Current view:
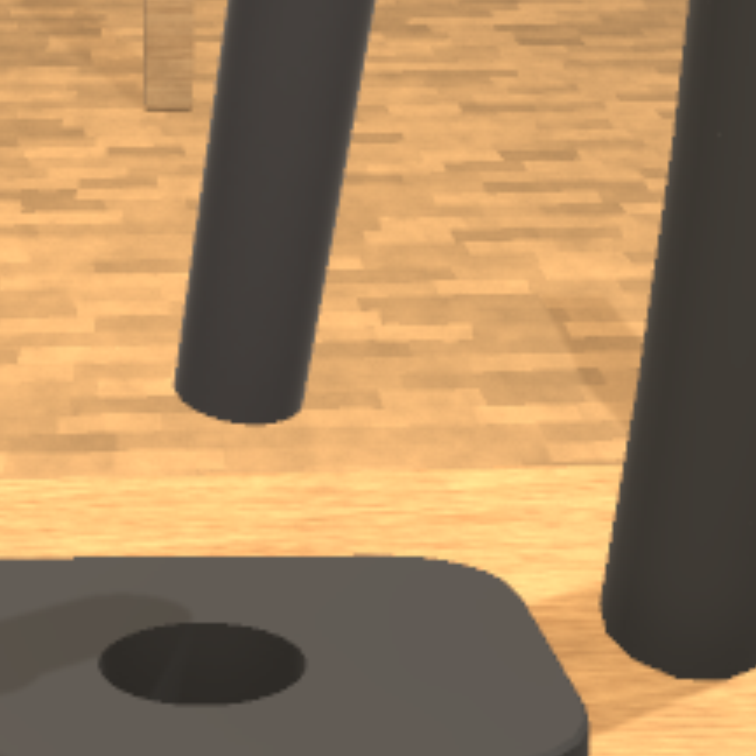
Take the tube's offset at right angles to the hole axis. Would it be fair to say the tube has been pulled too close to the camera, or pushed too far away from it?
pushed

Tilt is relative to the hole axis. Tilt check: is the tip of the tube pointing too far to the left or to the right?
left

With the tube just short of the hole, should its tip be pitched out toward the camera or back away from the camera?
Out toward the camera

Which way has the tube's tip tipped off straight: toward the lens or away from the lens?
Away from the lens, by 15°.

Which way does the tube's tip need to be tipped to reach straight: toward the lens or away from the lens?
Toward the lens, by 15°.

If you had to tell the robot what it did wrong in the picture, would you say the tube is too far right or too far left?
I'd say it's too far right.

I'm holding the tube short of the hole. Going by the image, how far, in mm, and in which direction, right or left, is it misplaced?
3 mm, right
